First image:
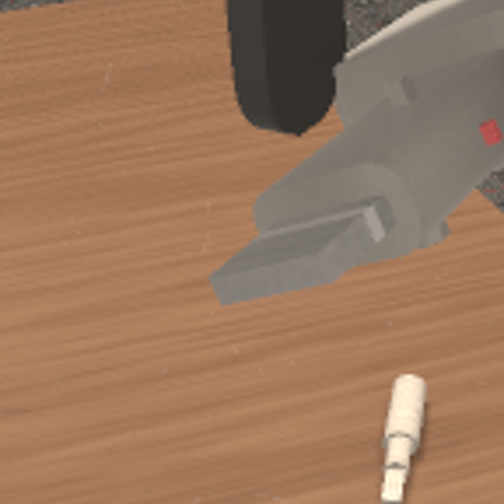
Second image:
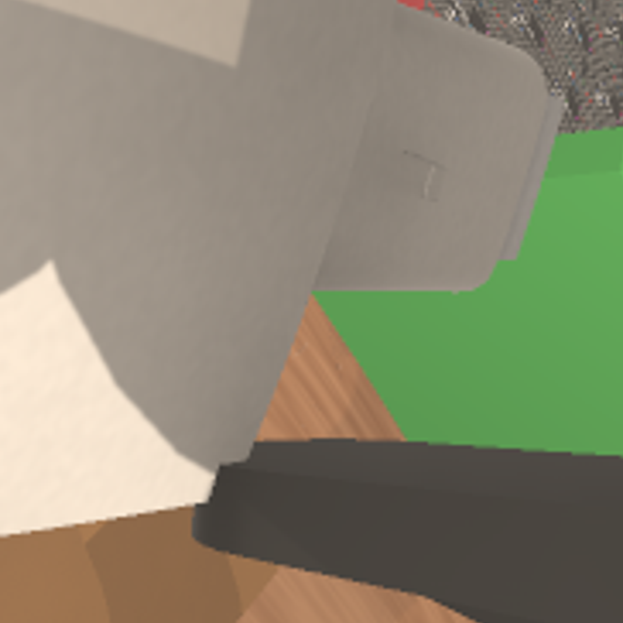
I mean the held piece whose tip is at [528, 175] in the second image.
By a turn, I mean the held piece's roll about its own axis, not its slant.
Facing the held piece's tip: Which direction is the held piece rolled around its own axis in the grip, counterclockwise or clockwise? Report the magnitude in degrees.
Counterclockwise, 26 degrees
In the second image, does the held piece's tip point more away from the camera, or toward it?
Away
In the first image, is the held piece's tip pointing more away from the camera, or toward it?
Toward
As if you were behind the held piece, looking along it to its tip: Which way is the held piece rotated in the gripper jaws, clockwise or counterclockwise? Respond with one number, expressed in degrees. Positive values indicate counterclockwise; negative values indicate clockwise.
-26
